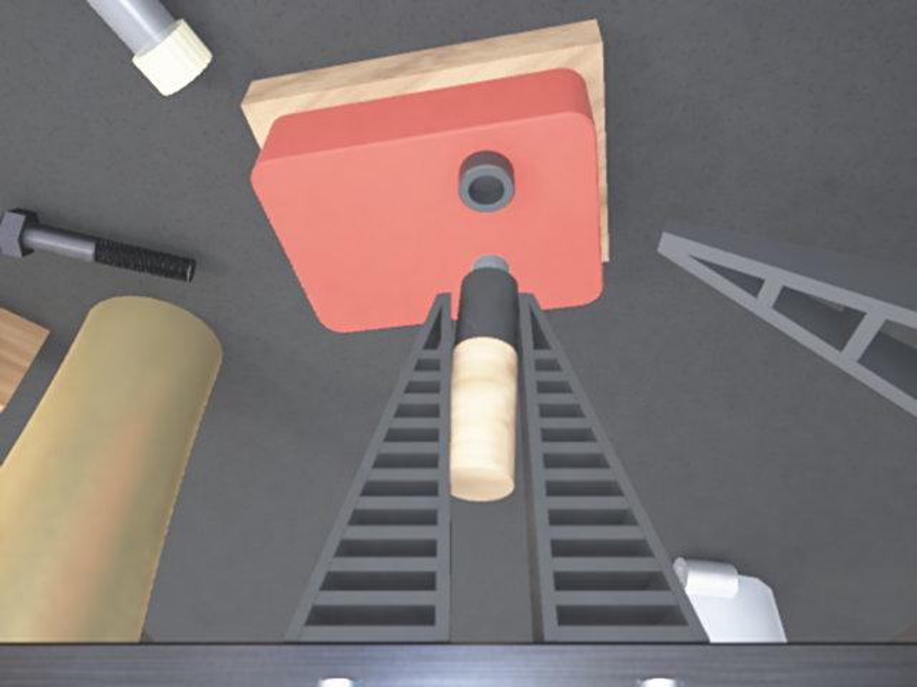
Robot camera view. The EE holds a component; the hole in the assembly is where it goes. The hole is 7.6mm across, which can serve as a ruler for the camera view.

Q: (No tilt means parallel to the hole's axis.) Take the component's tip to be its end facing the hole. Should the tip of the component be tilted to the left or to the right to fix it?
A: The tip should be tilted to the left.
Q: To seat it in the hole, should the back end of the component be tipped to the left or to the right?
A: right
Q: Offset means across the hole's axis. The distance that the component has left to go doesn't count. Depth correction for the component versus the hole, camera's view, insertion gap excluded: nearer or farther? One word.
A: farther
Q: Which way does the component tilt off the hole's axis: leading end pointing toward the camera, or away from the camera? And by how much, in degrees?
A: toward, 3°
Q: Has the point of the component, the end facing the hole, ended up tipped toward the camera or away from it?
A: Toward the camera
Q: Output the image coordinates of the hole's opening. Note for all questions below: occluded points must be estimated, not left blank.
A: (486, 191)
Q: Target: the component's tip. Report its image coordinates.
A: (490, 267)
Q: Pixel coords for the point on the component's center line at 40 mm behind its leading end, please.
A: (477, 467)
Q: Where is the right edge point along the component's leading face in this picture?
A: (510, 267)
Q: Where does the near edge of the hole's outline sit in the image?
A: (486, 175)
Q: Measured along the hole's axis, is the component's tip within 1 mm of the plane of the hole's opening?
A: no
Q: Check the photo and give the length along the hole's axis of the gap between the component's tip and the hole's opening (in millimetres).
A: 28.5 mm
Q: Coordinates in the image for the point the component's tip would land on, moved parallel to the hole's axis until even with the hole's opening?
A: (489, 175)
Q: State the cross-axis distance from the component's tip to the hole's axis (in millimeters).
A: 3.9 mm
